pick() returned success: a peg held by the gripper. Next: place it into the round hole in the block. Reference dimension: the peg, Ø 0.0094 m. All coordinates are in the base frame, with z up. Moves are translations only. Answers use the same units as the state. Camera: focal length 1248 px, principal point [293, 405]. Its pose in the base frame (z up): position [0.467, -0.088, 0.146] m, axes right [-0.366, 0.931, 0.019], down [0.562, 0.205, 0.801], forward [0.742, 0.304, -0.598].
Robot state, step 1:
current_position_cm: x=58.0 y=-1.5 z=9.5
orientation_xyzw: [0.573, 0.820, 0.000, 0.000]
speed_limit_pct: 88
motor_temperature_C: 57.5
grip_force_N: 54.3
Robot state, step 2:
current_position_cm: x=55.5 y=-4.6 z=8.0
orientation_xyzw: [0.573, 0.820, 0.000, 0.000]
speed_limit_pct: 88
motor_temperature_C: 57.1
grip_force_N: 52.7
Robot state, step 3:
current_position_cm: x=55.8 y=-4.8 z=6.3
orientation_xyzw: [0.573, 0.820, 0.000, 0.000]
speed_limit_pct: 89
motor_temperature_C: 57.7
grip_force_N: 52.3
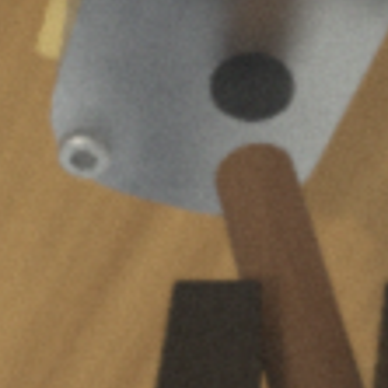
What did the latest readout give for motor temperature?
57.7 C

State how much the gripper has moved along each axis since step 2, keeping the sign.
x=0.3 y=-0.2 z=-1.7
